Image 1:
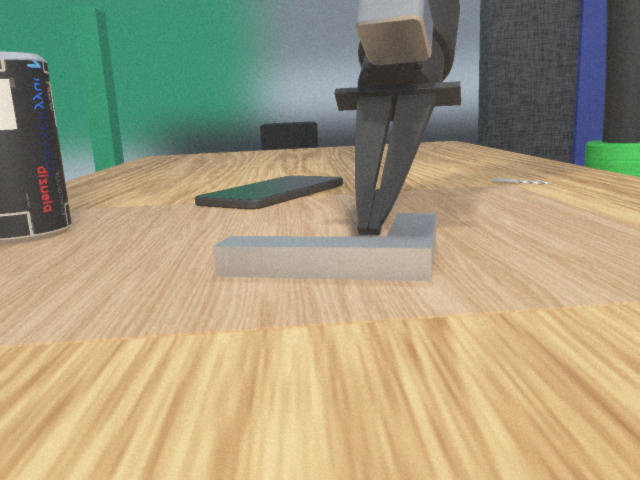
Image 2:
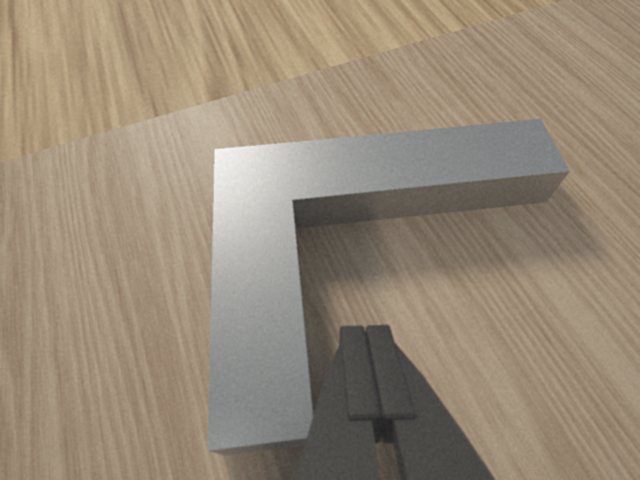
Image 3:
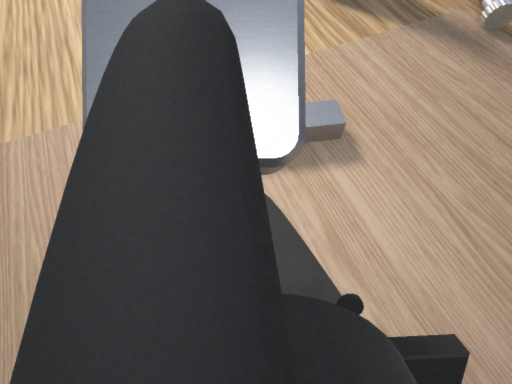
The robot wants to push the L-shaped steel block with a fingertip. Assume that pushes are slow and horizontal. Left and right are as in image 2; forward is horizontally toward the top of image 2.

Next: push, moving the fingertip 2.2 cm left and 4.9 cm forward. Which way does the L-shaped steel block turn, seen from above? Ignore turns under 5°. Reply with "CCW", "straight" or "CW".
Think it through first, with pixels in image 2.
The push goes from (364, 336) to (284, 182).
In image 2, it goes mostly up.
The center of mass is at (344, 222).
The push's line passes left of the center of mass.
Pushing up, left of the center of mass, turns it clockwise.
Answer: CW
